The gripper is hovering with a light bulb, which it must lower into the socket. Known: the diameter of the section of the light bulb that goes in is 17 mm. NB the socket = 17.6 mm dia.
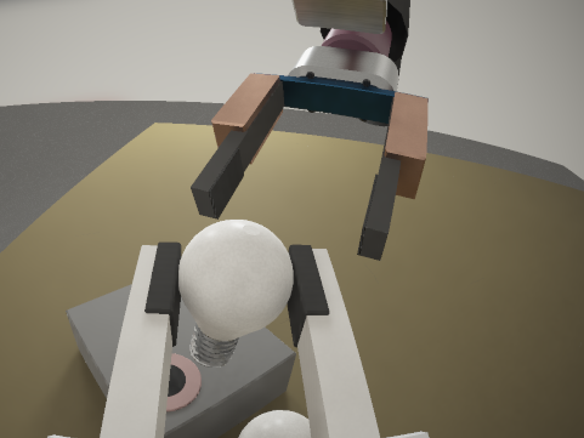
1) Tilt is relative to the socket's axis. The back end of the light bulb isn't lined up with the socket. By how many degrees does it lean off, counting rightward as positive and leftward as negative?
+11°
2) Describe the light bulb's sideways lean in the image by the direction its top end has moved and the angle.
Right, 11°
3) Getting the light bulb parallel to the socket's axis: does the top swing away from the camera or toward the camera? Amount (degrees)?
2° away
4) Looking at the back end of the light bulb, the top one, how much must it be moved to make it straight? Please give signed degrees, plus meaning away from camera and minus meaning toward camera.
+2°
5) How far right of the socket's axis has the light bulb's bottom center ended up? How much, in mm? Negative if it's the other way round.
18.9
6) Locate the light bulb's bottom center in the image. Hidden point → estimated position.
(210, 351)
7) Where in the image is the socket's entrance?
(165, 379)
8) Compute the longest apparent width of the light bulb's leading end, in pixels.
40
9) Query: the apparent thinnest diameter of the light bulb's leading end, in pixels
30
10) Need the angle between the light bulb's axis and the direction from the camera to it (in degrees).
40
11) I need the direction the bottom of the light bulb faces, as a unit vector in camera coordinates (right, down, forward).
[-0.23, 0.81, 0.54]
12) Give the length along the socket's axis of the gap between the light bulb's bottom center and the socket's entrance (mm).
18.5
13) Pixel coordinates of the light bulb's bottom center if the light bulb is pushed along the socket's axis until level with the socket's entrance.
(210, 378)
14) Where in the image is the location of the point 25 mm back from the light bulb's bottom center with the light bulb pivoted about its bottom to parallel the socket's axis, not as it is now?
(210, 304)
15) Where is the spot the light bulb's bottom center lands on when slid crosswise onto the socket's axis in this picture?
(161, 352)
